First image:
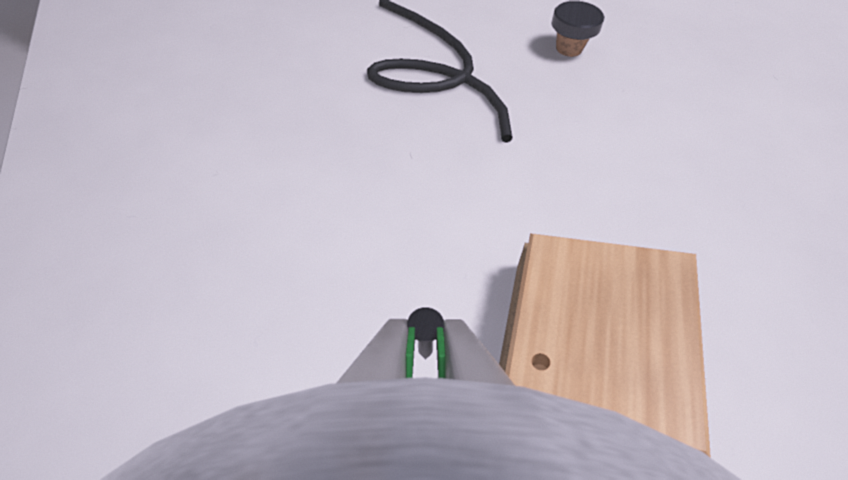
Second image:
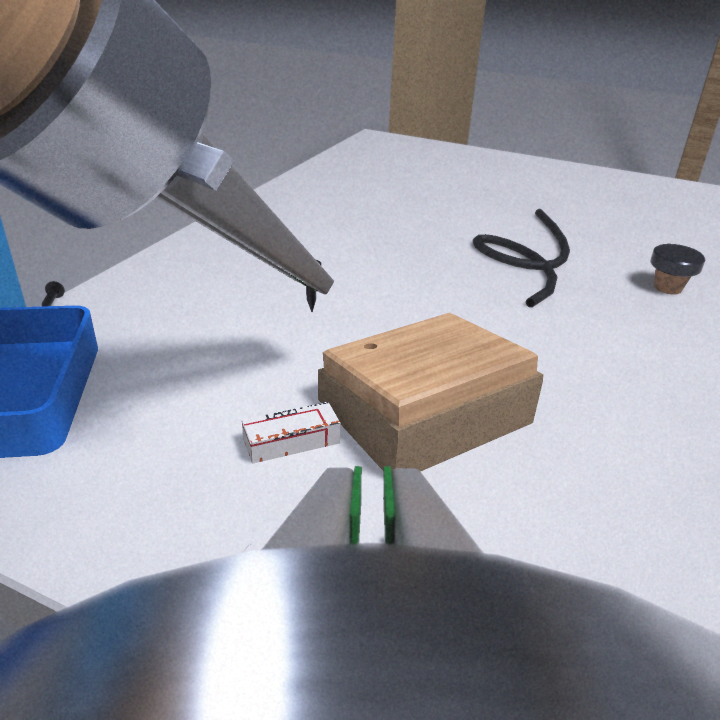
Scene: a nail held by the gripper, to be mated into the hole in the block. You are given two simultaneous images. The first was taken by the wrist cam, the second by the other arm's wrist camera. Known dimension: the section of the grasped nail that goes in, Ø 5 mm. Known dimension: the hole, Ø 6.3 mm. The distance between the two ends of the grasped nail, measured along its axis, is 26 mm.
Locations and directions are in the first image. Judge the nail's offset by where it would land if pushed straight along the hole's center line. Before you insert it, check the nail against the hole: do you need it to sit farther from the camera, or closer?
Farther

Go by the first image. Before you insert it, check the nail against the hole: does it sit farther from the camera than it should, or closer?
Closer

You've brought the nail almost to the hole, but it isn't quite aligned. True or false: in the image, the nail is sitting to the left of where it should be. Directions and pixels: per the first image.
True

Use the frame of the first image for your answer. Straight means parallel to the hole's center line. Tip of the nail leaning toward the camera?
No

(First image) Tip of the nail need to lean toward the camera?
Yes

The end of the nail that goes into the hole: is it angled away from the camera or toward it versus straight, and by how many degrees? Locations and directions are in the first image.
Away from the camera, 3°

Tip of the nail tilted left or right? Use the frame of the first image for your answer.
Left

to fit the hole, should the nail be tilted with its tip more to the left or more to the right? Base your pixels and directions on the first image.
right

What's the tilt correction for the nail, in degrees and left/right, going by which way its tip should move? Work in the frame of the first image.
7° right
